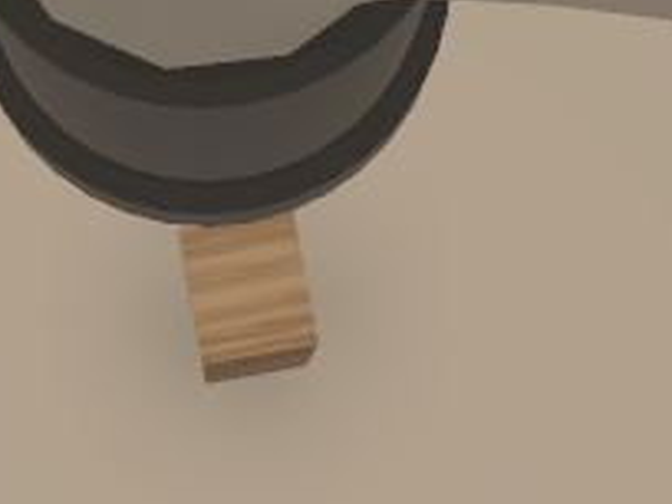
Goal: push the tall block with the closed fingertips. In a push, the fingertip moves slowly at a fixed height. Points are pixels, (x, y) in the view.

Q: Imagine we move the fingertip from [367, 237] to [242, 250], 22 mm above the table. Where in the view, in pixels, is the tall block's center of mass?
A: [246, 302]

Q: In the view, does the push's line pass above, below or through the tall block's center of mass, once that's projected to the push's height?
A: Above it

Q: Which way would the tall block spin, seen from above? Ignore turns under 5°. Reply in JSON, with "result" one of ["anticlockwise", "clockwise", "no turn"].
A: {"result": "anticlockwise"}
